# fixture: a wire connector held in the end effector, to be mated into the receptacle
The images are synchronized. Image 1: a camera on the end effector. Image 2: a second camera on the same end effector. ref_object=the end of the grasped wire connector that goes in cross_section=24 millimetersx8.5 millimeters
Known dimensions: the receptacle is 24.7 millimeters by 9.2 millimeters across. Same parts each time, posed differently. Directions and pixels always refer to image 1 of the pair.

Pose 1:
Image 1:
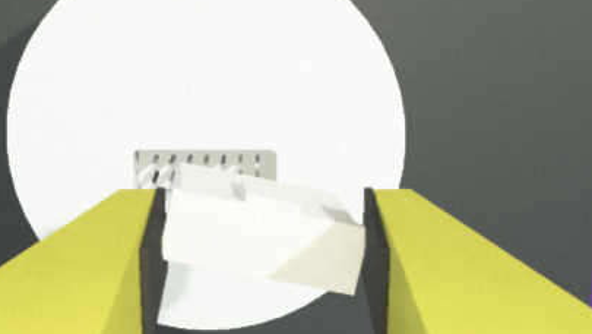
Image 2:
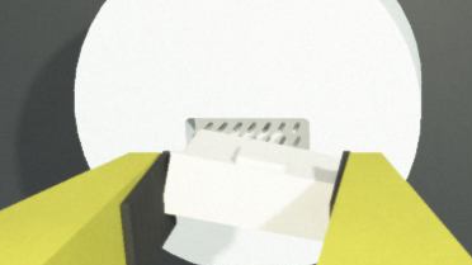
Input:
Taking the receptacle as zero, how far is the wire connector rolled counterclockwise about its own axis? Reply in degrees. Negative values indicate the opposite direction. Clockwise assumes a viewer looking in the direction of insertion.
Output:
-13
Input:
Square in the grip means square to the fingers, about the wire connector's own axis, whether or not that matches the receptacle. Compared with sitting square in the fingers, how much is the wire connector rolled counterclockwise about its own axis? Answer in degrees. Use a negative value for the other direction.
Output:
-13
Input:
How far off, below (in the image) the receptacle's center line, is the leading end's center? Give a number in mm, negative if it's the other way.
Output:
-2.9
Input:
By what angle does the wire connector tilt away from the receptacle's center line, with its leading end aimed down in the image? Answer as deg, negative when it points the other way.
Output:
2
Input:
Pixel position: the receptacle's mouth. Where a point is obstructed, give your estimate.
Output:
(205,175)
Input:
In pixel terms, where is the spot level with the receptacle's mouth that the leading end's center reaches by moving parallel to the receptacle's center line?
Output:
(254,158)
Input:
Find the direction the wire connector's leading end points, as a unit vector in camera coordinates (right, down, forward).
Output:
[-0.08, -0.20, 0.98]

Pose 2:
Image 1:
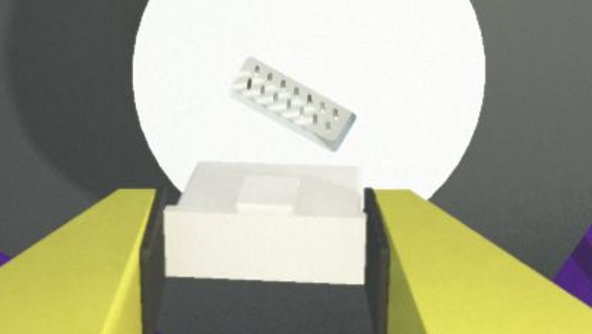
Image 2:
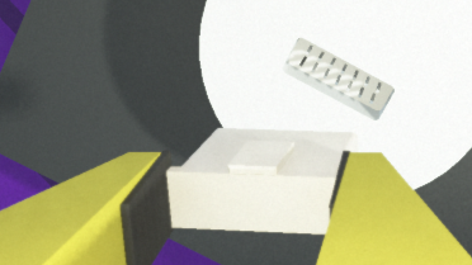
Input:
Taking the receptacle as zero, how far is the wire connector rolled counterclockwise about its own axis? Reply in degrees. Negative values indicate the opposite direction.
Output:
29
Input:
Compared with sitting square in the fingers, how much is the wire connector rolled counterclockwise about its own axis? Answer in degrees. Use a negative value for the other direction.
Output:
0
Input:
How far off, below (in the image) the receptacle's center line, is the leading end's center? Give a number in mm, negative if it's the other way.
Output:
-1.8
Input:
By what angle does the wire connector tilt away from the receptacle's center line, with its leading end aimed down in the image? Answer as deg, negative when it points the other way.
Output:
-2
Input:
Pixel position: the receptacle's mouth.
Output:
(292,105)
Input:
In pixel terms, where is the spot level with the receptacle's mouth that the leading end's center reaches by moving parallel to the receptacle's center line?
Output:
(283,96)
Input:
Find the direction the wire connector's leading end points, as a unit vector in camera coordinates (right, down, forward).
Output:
[0.10, -0.34, 0.94]

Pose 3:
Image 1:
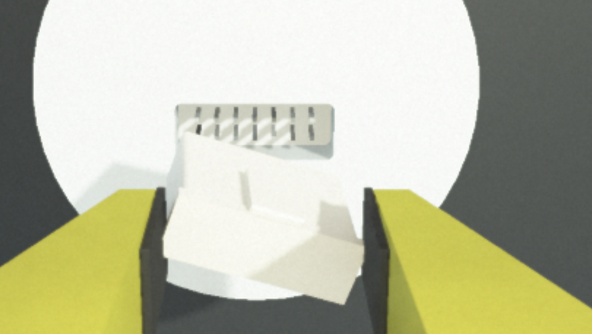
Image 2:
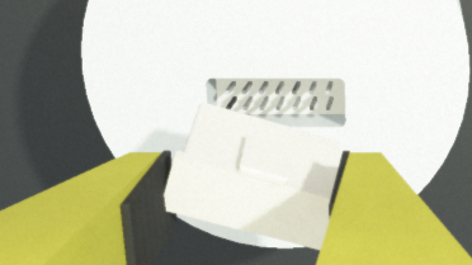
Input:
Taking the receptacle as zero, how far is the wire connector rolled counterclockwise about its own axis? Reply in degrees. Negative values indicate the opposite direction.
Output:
-19
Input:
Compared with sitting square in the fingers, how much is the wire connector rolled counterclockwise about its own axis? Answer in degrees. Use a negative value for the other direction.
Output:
-20
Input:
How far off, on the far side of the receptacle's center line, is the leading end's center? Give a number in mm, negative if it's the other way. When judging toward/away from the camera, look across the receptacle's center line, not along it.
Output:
3.1
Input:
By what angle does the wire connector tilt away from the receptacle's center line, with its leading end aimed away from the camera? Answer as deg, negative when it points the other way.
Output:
-8
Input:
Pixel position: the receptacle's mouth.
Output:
(254,132)
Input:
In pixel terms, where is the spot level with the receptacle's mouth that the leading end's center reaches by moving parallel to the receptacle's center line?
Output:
(254,151)
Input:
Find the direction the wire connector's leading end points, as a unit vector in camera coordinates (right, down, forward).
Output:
[-0.07, -0.44, 0.89]

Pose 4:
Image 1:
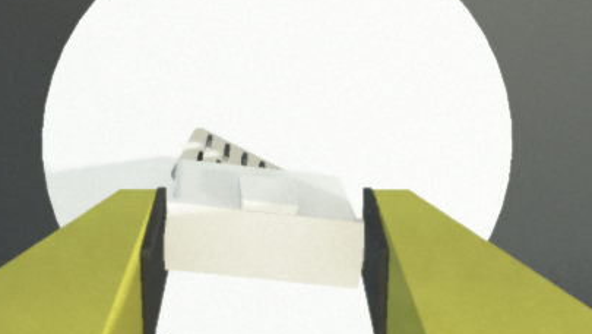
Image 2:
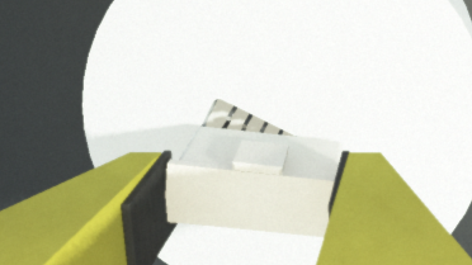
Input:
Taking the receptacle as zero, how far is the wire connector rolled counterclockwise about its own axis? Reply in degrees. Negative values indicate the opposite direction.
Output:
21
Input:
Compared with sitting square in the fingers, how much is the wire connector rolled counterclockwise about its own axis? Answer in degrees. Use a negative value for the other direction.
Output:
-8
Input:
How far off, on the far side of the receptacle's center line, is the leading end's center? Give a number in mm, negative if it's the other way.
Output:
0.0
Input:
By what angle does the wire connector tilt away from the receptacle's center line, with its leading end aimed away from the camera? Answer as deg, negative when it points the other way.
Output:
1
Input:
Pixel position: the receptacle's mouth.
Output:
(257,189)
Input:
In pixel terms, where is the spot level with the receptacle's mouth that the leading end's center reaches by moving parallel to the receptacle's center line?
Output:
(256,189)
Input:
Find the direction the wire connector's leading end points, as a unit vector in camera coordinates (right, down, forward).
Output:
[-0.06, -0.30, 0.95]

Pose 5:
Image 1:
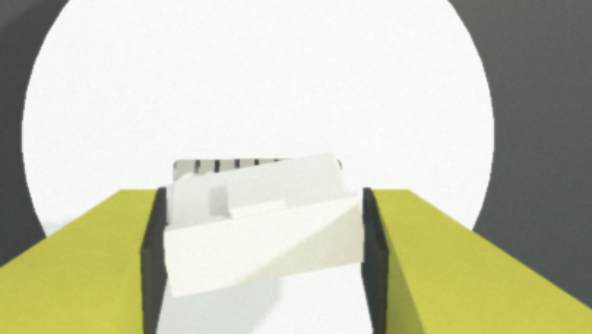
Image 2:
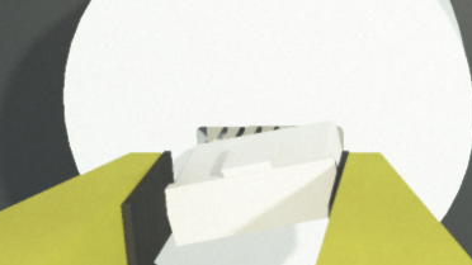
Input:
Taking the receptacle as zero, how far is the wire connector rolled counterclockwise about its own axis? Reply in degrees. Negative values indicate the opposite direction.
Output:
10
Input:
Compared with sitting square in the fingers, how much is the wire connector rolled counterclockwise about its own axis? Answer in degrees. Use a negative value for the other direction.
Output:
10
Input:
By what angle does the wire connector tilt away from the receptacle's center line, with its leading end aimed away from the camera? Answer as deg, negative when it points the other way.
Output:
0
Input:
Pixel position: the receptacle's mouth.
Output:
(257,188)
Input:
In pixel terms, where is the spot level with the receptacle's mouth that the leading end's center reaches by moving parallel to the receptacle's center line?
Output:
(257,188)
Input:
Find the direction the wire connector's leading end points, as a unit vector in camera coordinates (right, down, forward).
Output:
[-0.05, -0.32, 0.95]
